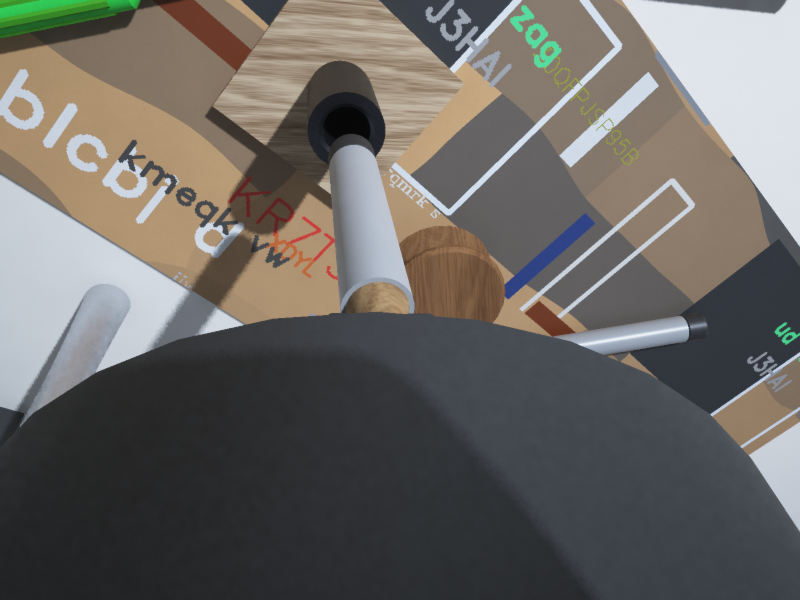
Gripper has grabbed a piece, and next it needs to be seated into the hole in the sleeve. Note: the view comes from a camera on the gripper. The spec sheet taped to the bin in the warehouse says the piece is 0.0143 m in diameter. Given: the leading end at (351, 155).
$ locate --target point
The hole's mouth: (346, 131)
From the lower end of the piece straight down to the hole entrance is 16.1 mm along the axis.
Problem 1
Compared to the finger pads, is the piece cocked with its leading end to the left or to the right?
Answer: left

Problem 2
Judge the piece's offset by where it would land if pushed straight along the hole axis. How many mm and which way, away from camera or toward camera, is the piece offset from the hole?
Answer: 2 mm away from the camera.

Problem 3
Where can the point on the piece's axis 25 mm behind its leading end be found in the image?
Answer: (356, 186)

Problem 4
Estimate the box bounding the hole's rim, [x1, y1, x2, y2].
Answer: [322, 107, 370, 155]

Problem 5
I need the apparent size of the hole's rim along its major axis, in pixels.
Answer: 48 px

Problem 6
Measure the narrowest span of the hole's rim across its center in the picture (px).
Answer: 47 px

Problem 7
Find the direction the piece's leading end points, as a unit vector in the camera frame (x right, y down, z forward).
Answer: [-0.13, -0.54, 0.83]

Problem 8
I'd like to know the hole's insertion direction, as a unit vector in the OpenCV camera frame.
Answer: [-0.13, -0.54, 0.83]

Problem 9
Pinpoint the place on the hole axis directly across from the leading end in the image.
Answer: (349, 148)

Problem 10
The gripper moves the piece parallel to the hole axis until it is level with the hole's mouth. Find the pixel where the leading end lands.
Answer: (348, 139)
